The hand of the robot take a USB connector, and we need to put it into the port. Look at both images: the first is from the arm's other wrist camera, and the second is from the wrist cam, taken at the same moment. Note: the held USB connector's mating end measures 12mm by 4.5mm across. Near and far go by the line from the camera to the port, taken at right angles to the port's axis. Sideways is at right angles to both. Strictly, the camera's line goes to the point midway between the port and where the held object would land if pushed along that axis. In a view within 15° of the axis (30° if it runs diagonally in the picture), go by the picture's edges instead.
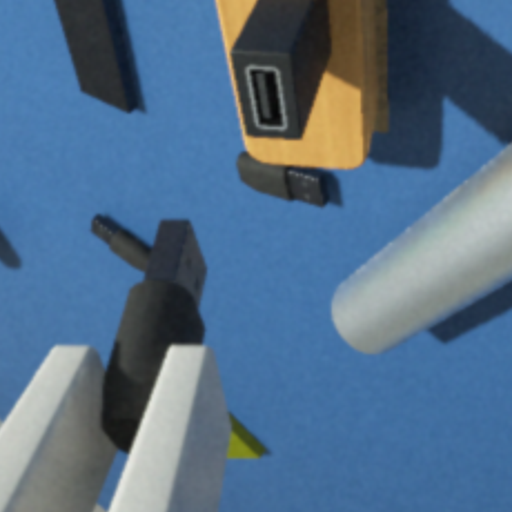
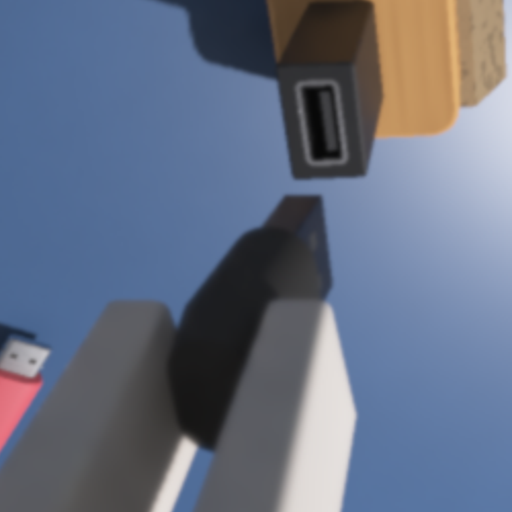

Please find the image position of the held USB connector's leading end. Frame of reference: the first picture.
(185, 244)
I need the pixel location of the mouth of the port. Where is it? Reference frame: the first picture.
(267, 98)
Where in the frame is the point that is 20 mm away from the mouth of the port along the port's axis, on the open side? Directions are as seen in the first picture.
(238, 166)
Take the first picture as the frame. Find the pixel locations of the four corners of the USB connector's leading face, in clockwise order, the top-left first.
(159, 218), (190, 218), (208, 268), (180, 268)
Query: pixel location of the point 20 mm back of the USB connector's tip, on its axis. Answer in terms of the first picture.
(157, 357)
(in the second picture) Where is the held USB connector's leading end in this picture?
(309, 240)
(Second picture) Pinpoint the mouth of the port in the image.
(322, 123)
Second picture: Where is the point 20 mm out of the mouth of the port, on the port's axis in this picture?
(302, 181)
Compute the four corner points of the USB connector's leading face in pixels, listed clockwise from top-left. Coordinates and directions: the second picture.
(283, 193), (323, 193), (334, 286), (296, 286)
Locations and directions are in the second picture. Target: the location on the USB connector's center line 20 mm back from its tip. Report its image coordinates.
(255, 328)
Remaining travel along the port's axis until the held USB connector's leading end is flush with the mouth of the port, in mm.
38 mm
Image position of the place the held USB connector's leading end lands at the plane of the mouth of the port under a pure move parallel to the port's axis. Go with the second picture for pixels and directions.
(346, 116)
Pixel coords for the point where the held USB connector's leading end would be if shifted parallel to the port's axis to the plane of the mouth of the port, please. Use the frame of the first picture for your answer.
(248, 102)
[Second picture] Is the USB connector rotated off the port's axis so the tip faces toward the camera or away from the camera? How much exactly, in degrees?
Away, 2°
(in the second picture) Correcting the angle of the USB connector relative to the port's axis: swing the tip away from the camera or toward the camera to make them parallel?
Toward
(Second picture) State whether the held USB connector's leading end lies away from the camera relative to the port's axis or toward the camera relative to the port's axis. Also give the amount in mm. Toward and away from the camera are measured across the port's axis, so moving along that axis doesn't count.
Toward, 2 mm
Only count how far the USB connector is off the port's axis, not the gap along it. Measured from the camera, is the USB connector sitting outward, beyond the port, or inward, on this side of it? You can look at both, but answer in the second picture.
Inward
